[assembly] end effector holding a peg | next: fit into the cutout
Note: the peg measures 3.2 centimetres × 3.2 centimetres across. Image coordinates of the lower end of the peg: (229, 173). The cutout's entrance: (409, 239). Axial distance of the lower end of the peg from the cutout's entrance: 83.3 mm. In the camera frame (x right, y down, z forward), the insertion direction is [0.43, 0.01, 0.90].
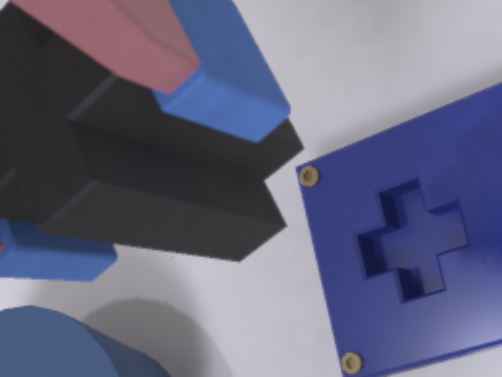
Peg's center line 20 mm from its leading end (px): (154, 150)
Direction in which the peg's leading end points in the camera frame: [0.43, 0.03, 0.90]
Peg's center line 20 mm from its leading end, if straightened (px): (154, 152)
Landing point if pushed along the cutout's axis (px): (412, 224)
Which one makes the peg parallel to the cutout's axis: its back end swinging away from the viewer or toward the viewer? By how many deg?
0 deg
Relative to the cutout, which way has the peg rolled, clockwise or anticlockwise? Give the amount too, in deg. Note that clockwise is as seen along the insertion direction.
16 deg anticlockwise
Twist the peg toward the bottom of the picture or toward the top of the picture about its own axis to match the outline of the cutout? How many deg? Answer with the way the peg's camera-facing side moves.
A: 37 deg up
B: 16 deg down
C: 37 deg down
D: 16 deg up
B
